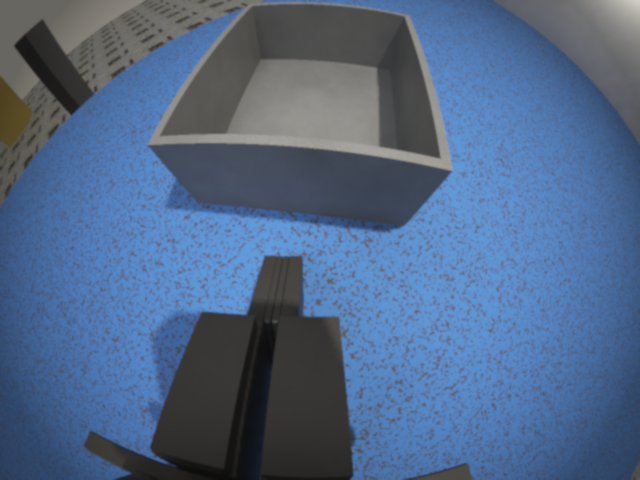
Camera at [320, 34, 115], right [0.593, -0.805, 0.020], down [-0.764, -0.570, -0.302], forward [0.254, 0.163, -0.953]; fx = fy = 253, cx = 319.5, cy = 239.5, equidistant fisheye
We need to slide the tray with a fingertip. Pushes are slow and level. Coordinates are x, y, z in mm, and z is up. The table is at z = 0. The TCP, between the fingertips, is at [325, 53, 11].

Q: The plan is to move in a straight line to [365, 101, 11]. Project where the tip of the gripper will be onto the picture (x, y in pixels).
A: [261, 157]

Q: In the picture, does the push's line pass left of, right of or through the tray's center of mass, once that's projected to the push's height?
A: Left of it

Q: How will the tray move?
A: It slides, and turns clockwise by about 10° (seen from above).

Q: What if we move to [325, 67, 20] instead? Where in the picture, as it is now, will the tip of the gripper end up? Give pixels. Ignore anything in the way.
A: [253, 253]

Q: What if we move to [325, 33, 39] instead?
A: [324, 304]

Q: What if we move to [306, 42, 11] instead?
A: [278, 331]
